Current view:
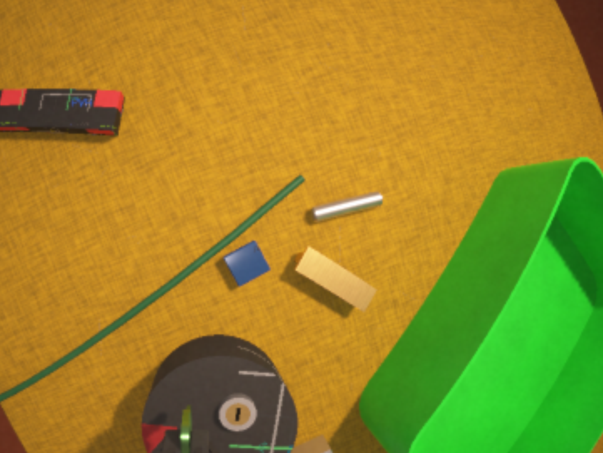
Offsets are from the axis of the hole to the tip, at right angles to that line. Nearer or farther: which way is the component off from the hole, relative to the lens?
Nearer
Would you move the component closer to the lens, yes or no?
No
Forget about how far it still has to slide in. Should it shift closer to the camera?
No
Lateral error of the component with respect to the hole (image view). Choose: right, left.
Left
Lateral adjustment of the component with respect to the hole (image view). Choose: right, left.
Right
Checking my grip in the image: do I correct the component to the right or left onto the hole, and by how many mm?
Right, 24 mm
